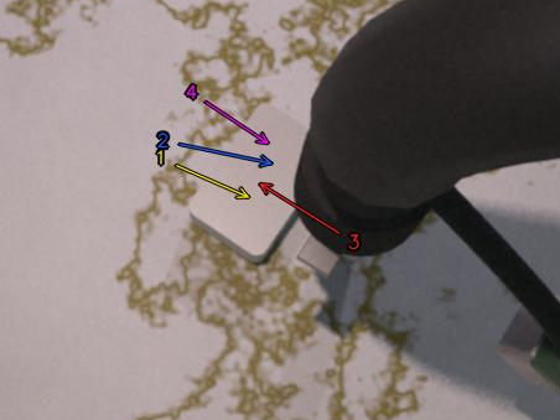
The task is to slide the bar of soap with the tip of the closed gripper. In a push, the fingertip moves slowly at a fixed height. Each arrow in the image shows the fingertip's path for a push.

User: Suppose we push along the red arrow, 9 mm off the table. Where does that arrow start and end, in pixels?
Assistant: From (339, 233) to (260, 184)

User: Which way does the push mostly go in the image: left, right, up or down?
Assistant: left

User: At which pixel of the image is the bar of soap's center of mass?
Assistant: (260, 182)

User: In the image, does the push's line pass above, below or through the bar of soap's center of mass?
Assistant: Through it

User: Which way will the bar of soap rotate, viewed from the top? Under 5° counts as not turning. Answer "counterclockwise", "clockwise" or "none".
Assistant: none
